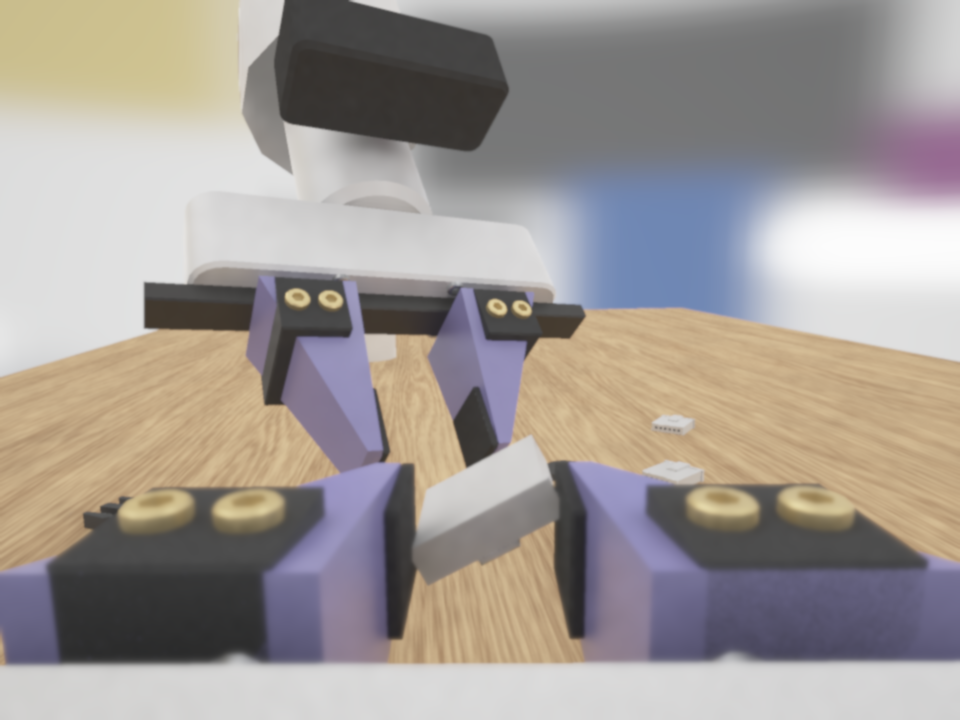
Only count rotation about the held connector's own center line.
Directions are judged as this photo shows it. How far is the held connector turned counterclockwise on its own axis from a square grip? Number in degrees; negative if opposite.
28
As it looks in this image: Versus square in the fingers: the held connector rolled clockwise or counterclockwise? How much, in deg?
counterclockwise, 28°
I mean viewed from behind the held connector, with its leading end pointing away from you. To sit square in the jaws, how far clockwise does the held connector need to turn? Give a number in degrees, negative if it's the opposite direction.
28
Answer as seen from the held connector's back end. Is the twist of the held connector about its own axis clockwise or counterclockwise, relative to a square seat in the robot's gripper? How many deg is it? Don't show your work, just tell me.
counterclockwise, 28°
